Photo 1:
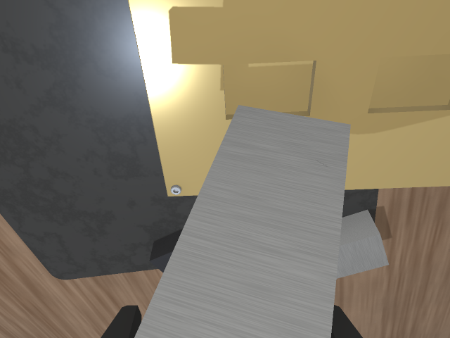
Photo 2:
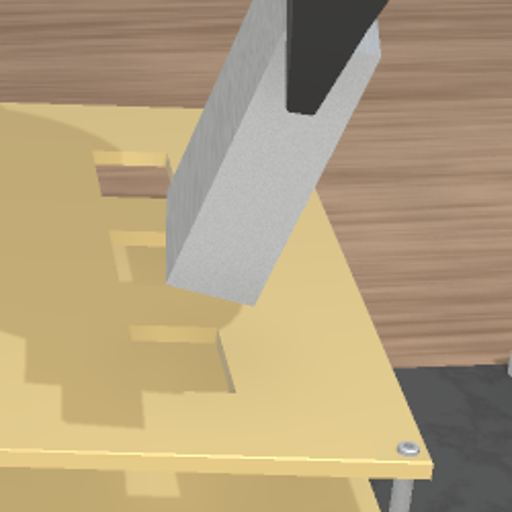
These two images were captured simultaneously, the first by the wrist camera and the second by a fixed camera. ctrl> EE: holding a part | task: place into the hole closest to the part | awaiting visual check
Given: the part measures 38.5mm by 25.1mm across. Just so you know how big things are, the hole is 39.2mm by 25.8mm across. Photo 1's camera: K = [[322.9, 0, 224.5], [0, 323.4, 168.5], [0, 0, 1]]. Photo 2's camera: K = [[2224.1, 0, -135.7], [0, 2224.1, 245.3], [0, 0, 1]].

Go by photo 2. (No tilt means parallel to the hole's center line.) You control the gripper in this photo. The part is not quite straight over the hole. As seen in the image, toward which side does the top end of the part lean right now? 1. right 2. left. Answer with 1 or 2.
1
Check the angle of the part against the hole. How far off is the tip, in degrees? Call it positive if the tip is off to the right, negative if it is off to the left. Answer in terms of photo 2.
-15°
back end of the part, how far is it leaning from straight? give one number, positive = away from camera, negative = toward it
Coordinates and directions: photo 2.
-16°
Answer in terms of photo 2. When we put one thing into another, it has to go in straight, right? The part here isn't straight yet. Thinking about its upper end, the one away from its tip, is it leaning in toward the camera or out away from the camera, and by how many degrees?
In toward the camera, 16 degrees.
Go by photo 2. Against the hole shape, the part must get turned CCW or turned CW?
CCW
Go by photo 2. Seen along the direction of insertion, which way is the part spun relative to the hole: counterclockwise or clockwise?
It's spun clockwise.
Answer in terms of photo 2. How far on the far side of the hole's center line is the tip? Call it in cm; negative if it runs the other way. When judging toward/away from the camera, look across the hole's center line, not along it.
0.48
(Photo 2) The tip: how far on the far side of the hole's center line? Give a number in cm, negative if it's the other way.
0.48
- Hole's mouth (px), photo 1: (268, 91)
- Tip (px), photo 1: (288, 140)
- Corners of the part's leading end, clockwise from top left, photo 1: (238, 104), (350, 124), (333, 173), (238, 153)
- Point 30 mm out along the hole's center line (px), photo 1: (277, 124)
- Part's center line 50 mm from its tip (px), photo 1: (255, 262)
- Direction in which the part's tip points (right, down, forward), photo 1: [0.30, -0.73, 0.61]
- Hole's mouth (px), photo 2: (180, 358)
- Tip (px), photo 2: (209, 248)
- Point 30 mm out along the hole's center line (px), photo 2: (190, 261)
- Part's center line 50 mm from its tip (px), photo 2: (273, 114)
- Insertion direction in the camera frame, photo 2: [-0.03, 0.91, 0.42]
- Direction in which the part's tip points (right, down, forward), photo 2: [-0.23, 0.70, 0.67]
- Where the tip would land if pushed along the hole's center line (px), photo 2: (198, 352)
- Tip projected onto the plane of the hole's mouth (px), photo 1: (276, 102)
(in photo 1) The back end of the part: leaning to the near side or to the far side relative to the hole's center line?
Far side
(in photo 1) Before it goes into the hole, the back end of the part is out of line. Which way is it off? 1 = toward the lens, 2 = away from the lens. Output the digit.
2
